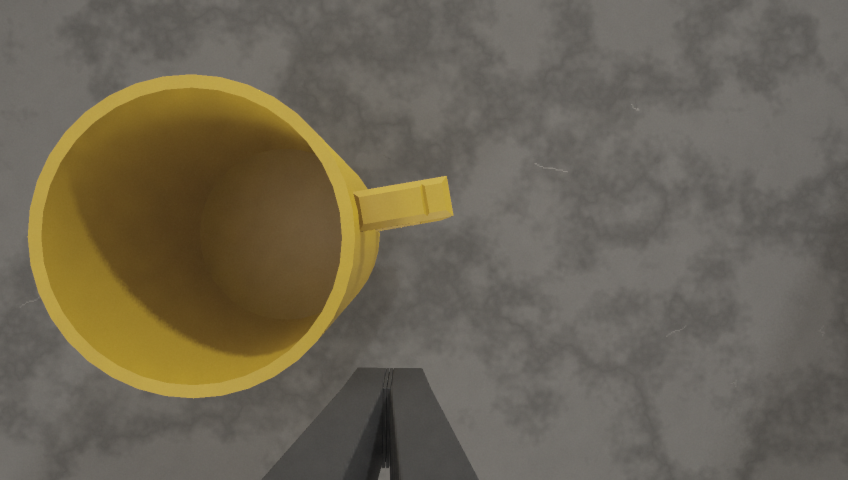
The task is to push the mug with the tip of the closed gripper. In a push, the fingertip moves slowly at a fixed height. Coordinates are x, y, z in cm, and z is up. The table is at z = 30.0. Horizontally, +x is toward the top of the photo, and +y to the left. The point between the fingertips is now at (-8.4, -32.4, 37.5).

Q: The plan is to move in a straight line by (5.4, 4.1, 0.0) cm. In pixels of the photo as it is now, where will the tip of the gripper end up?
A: (261, 237)

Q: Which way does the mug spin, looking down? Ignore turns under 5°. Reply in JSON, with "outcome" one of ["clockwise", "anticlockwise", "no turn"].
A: {"outcome": "no turn"}

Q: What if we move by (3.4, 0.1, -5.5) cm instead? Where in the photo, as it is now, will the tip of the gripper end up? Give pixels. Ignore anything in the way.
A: (391, 280)

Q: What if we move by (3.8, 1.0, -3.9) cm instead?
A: (369, 274)

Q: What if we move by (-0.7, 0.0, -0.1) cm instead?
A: (389, 424)

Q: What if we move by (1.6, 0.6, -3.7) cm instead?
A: (378, 331)

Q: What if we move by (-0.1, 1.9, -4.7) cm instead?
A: (349, 367)

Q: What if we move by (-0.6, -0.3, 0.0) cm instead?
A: (399, 420)
